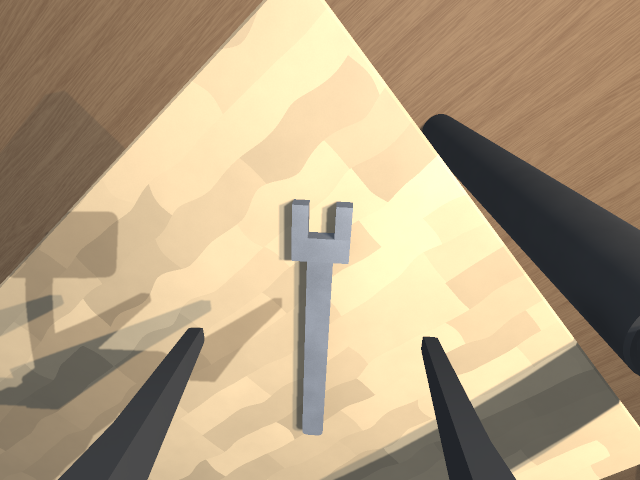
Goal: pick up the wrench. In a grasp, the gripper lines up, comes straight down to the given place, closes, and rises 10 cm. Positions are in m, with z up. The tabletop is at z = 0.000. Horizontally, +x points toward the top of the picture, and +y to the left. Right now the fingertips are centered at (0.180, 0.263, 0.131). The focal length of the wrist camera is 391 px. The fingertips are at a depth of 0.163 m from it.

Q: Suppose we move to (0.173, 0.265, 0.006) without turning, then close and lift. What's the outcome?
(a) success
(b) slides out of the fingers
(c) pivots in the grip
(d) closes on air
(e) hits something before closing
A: c

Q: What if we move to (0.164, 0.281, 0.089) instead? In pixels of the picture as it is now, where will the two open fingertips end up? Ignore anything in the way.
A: (199, 305) and (368, 312)

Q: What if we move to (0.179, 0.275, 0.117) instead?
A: (186, 314) and (387, 321)
